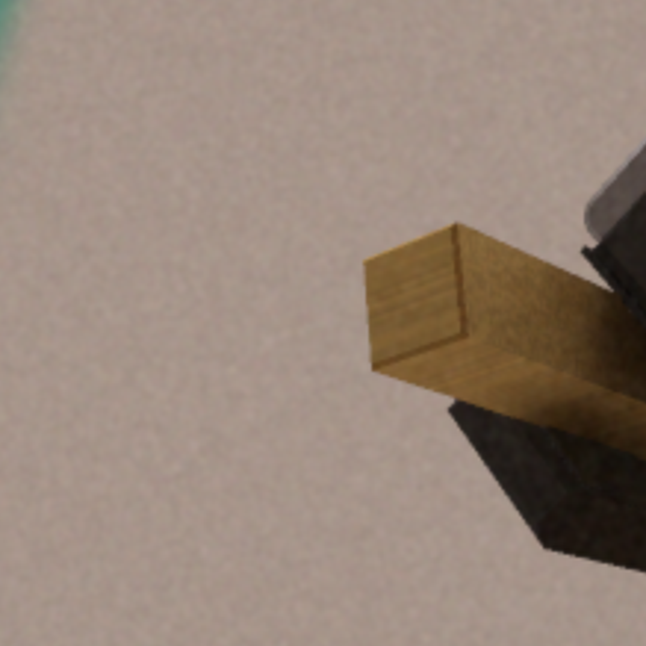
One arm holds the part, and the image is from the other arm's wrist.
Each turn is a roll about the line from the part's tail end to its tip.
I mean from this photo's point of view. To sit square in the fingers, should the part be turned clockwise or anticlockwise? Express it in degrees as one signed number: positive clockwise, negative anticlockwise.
-31

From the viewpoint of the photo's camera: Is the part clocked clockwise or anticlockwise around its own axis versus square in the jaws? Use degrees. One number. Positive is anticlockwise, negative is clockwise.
-31

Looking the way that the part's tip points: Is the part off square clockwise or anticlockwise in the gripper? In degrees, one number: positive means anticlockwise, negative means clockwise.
+31

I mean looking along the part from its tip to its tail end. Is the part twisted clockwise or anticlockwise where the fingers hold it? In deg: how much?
clockwise, 31°
